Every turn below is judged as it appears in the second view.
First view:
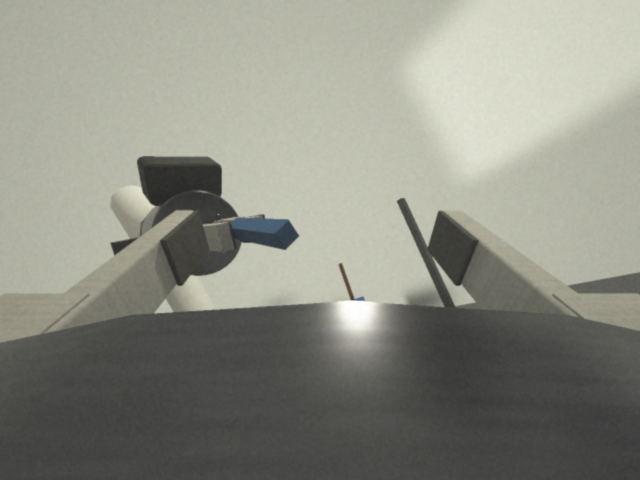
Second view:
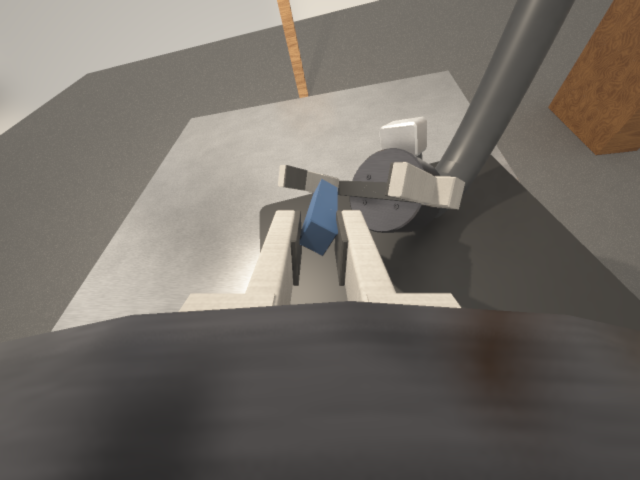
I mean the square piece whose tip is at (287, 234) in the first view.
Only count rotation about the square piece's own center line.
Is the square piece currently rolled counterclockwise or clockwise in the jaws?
clockwise

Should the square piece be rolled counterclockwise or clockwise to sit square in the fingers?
counterclockwise
